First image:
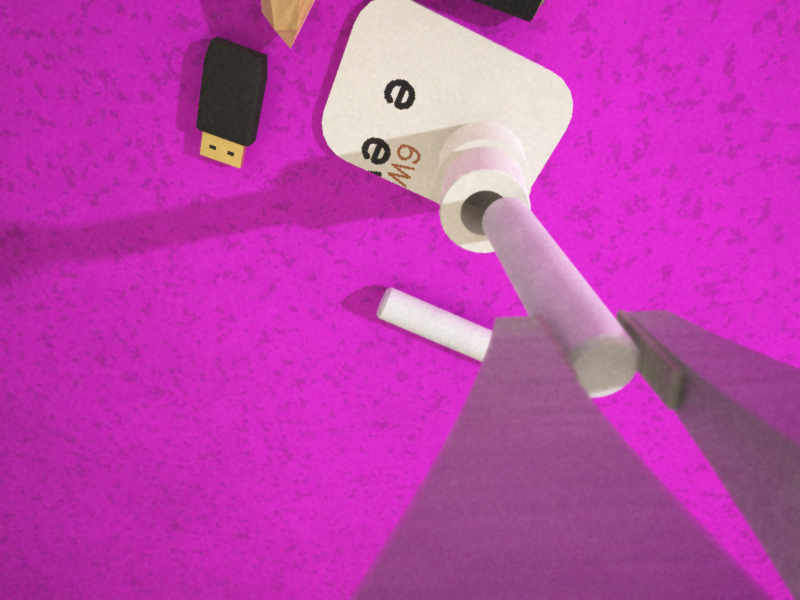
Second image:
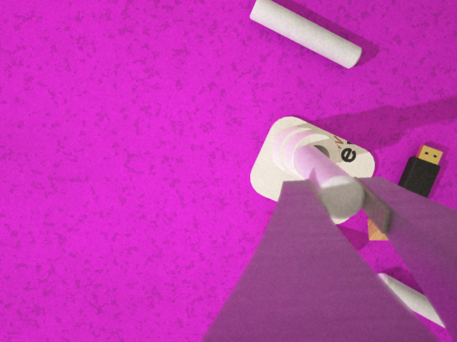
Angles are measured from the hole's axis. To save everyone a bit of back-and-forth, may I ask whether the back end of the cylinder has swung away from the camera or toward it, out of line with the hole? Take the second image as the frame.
Toward
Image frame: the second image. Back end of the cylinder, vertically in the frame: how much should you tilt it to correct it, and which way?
6°, up
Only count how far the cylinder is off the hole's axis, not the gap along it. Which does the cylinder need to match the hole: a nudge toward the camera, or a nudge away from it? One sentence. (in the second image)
It needs a nudge away from the camera.
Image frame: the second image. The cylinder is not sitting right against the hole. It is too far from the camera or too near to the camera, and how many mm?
Too near to the camera, by 5.2 mm.
